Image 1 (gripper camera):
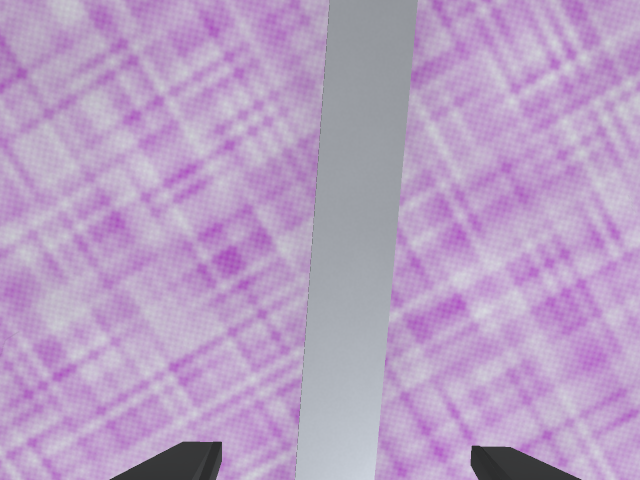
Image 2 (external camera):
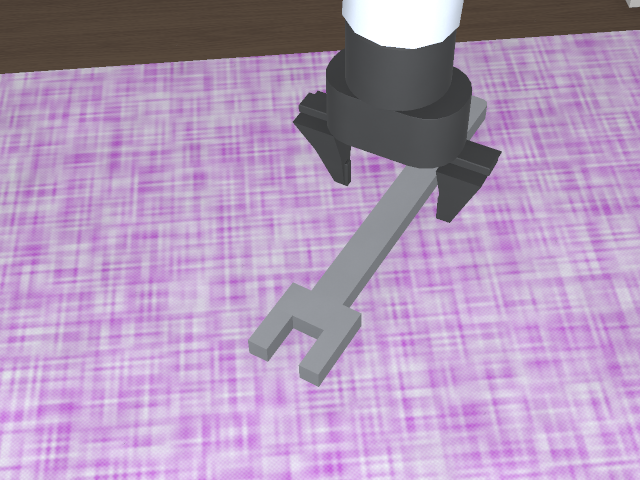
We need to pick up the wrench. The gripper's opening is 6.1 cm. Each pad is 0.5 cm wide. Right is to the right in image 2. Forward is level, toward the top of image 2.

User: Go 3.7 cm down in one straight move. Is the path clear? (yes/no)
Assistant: no
